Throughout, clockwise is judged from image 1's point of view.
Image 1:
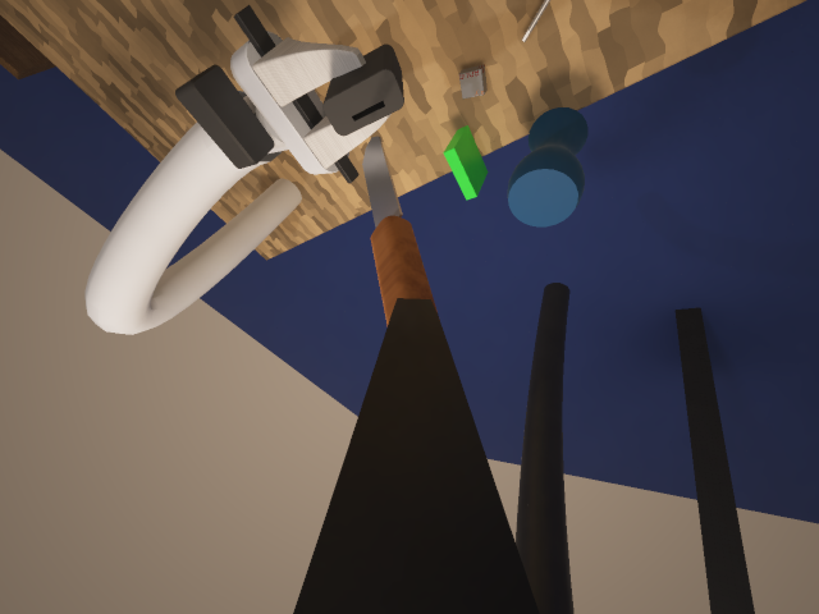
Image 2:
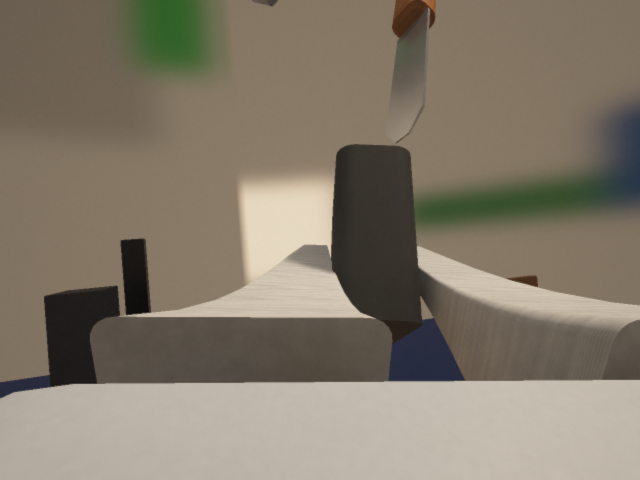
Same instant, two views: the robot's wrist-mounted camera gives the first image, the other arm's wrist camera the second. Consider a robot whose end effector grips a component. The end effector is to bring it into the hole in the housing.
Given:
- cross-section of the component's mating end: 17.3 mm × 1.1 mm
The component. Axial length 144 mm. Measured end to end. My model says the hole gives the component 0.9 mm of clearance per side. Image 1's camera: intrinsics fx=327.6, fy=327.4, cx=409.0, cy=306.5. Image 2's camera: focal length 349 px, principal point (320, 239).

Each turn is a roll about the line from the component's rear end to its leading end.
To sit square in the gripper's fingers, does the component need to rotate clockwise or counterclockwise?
counterclockwise

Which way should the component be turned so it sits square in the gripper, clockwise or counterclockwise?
counterclockwise
